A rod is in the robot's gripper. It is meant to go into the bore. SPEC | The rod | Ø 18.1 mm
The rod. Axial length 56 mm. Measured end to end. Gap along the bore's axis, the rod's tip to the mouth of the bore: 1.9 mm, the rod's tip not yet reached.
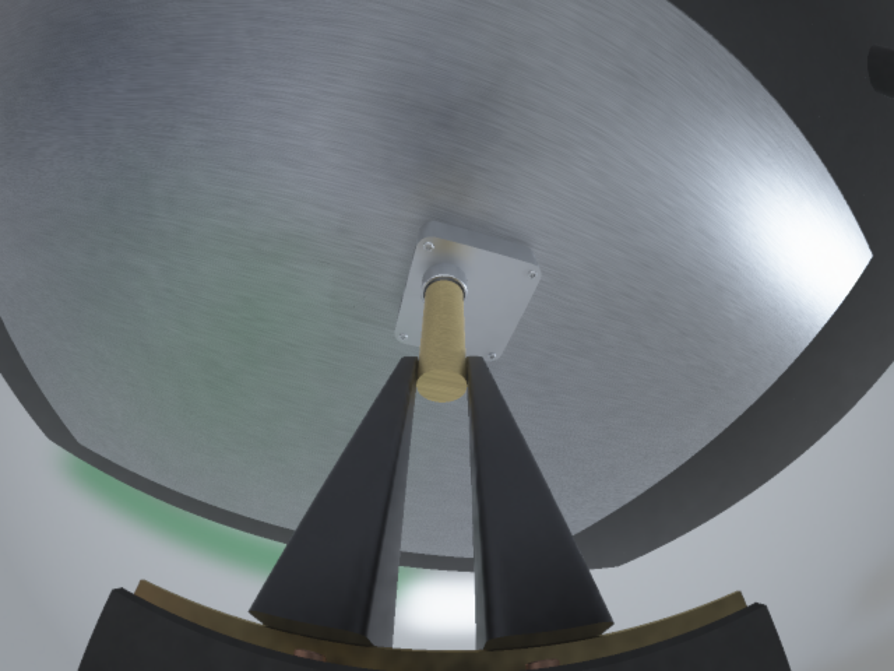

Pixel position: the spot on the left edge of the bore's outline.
(423, 294)
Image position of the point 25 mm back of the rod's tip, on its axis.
(443, 330)
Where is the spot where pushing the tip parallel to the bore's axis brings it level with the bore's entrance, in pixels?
(444, 294)
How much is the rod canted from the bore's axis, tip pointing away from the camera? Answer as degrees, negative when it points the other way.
0
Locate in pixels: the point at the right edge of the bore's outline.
(465, 295)
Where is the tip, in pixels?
(444, 296)
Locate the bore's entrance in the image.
(444, 295)
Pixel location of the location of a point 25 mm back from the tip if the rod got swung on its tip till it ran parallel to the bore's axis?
(443, 330)
